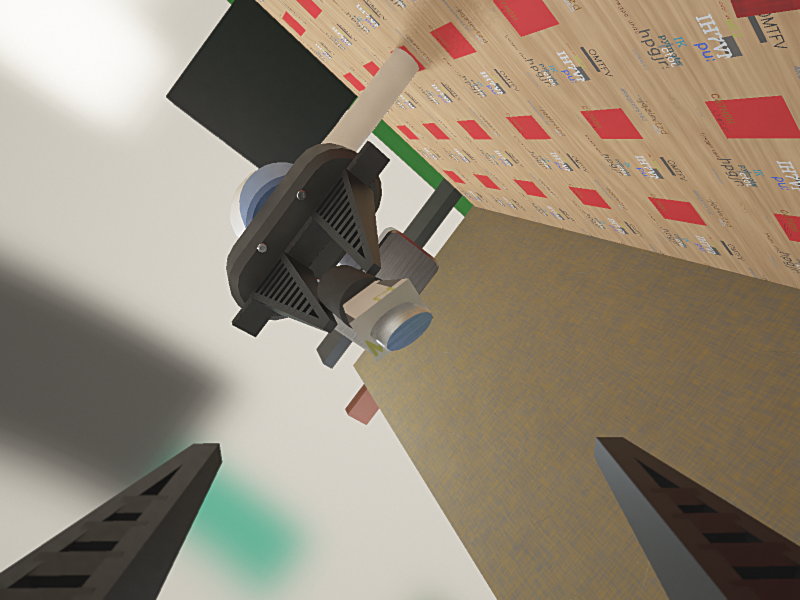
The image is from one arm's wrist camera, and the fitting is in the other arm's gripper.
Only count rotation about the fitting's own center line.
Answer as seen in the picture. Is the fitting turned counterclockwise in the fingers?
No
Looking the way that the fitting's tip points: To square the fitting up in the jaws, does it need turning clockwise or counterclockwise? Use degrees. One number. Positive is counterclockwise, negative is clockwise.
-19
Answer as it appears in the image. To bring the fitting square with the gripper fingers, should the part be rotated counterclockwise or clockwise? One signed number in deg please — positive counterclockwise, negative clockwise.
19
